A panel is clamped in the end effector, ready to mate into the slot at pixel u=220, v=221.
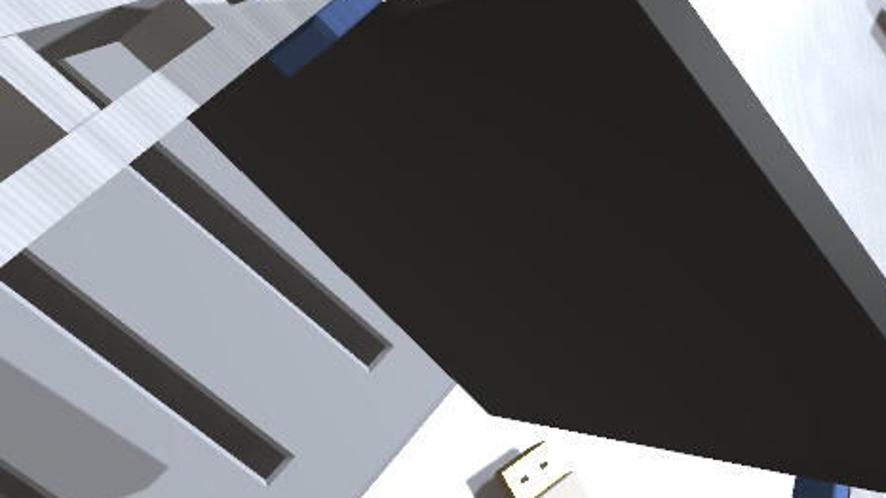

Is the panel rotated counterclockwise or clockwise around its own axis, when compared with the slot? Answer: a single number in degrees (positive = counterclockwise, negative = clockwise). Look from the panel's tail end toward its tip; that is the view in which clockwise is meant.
-2
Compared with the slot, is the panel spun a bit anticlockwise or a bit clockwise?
clockwise
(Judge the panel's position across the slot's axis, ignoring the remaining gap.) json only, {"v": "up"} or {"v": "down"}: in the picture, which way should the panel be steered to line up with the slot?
{"v": "up"}
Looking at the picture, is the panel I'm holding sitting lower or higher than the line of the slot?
lower
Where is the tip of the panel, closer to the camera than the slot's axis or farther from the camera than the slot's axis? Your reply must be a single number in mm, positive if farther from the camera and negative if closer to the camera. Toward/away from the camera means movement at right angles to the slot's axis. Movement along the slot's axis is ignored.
2.2
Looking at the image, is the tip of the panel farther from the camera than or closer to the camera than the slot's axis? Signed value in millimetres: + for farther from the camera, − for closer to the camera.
2.2
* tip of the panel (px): (345, 253)
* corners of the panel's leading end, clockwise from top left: (147, 80), (173, 61), (506, 395), (488, 415)
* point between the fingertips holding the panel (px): (633, 226)
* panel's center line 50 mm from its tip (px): (559, 259)
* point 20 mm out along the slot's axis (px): (270, 204)
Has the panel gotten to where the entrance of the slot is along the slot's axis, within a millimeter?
no
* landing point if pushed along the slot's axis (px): (256, 273)
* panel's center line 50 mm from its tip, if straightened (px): (547, 209)
